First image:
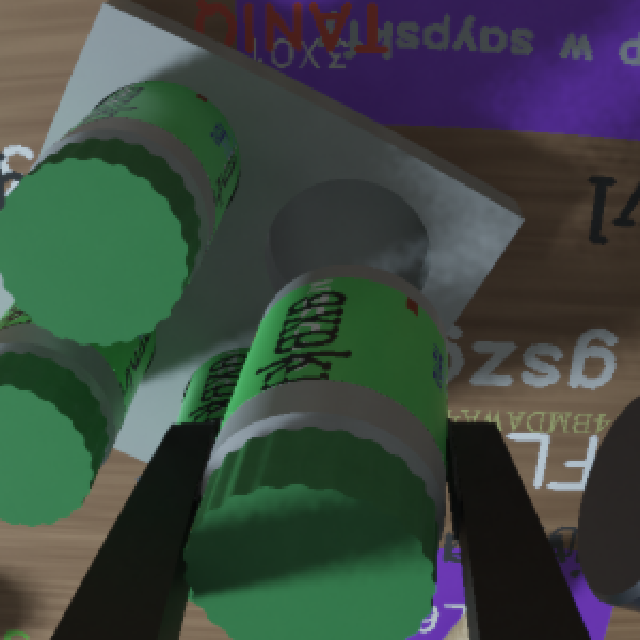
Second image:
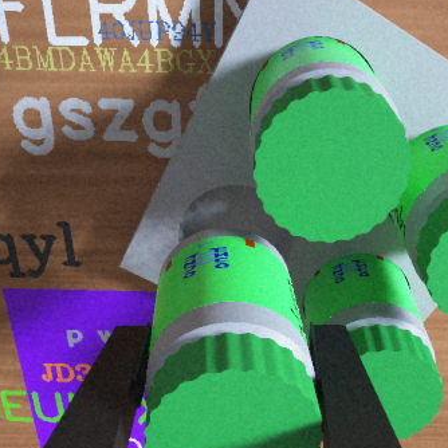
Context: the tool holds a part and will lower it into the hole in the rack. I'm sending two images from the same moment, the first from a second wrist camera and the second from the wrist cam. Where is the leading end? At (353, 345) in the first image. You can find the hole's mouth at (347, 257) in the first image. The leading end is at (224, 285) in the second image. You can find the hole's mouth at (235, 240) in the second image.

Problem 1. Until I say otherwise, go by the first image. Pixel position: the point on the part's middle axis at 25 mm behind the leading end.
(338, 422)
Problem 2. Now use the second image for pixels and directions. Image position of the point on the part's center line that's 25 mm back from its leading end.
(227, 335)
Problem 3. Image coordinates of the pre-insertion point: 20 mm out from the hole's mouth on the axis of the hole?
(233, 269)
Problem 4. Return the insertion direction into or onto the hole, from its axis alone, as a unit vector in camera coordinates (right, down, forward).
[0.02, -0.57, 0.82]
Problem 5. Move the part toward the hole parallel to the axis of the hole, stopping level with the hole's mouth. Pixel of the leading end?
(229, 230)
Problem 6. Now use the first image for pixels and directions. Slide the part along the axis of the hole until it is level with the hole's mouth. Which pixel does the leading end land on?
(356, 271)
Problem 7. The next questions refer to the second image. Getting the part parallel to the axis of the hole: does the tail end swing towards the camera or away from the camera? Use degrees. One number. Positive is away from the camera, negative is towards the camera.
2
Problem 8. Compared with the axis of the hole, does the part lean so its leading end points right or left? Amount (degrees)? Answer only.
4° left
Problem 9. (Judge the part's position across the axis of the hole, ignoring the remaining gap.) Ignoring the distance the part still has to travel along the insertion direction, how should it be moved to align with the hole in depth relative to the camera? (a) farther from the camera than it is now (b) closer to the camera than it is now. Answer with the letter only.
a
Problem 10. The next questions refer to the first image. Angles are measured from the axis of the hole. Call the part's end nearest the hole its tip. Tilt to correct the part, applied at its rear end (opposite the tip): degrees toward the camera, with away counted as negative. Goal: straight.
2°
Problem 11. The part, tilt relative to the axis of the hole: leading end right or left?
right
